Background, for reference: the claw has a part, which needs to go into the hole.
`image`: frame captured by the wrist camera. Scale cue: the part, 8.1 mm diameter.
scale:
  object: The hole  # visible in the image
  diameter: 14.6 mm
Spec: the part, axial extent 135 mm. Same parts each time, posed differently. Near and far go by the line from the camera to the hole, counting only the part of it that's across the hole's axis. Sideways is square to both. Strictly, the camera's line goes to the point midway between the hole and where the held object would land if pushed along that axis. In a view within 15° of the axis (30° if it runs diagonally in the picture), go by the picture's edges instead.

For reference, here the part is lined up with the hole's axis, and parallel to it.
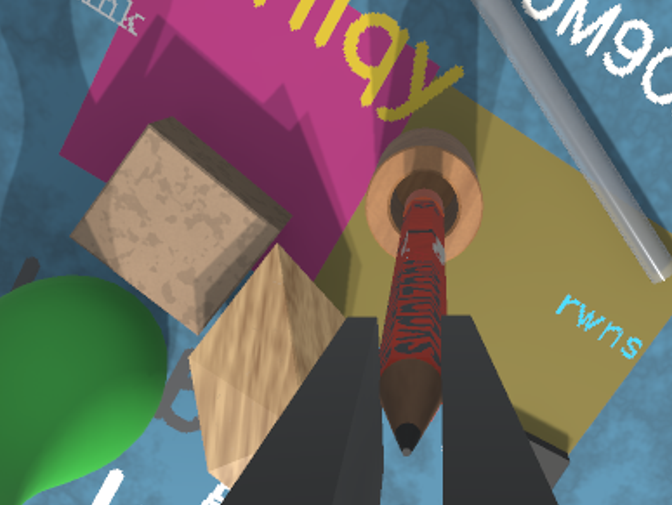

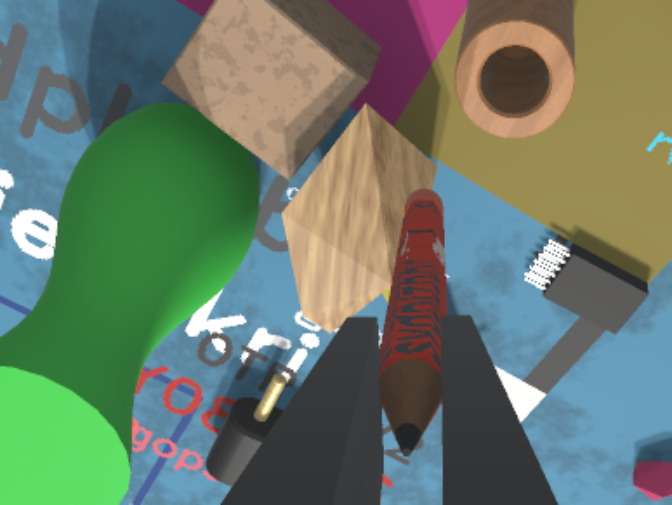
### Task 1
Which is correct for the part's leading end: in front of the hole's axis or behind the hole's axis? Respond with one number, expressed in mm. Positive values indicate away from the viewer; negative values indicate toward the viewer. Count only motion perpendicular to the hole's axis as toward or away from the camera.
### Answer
+23.3

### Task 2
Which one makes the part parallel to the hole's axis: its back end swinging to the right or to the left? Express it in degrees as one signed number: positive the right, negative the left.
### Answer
-3

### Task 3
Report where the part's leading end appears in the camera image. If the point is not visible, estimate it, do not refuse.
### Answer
(424,207)

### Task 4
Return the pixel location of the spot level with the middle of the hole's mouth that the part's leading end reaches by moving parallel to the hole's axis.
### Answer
(431,172)

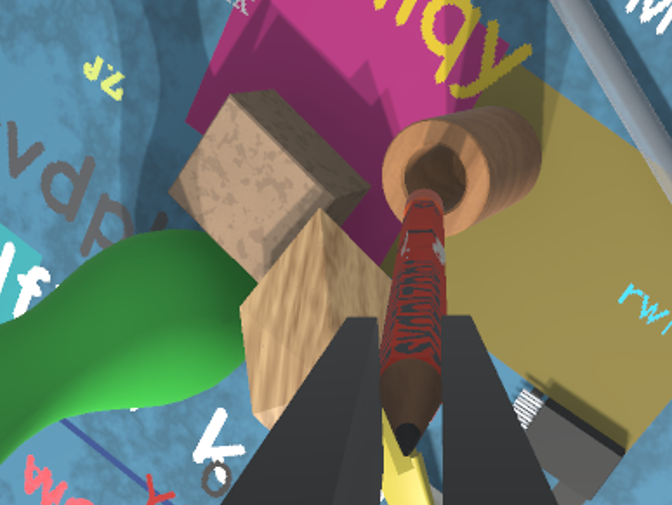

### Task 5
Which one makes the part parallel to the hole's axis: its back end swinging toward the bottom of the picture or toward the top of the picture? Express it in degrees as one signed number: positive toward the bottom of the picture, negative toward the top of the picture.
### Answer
-8

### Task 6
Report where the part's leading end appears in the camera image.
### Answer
(424,207)

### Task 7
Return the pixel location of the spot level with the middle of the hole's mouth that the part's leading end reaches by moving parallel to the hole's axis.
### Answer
(437,201)

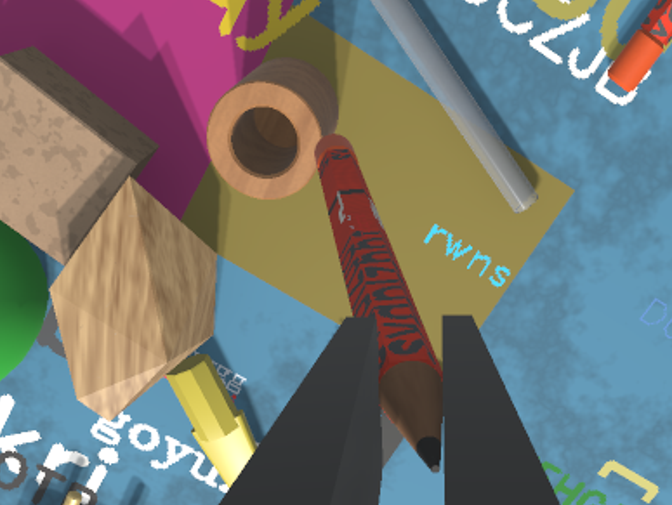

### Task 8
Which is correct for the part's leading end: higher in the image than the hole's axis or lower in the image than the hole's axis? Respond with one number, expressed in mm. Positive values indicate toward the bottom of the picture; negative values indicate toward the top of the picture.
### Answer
0.0

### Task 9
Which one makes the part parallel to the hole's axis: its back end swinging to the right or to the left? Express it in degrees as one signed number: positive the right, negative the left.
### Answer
-9

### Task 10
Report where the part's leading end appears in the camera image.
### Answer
(333,153)

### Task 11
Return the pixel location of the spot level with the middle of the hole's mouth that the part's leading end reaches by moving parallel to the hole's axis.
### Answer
(338,141)

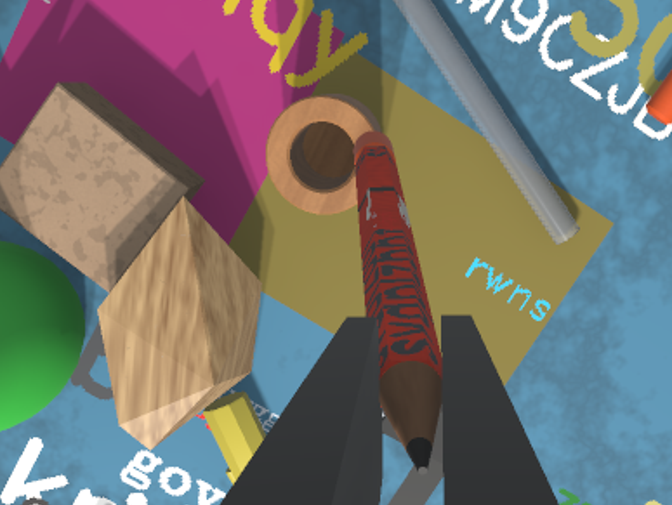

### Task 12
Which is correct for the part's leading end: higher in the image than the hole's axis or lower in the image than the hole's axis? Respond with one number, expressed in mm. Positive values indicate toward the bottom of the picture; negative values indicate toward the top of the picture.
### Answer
-2.1

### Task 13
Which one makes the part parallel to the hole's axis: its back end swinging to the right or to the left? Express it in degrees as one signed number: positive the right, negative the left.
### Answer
-3

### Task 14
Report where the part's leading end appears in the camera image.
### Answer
(373,150)

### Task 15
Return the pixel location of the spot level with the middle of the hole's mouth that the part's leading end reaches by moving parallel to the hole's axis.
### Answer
(374,146)

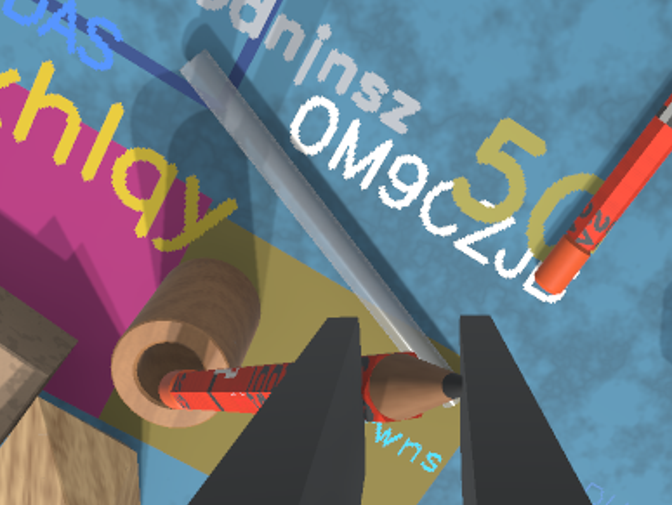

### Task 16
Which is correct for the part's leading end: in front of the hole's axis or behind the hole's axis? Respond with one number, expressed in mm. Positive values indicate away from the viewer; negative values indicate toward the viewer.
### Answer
+1.3

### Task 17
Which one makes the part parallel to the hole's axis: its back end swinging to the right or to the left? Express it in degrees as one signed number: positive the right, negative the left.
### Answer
-9

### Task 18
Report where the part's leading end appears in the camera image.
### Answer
(177,390)

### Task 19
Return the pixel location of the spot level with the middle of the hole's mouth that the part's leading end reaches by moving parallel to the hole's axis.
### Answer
(179,386)
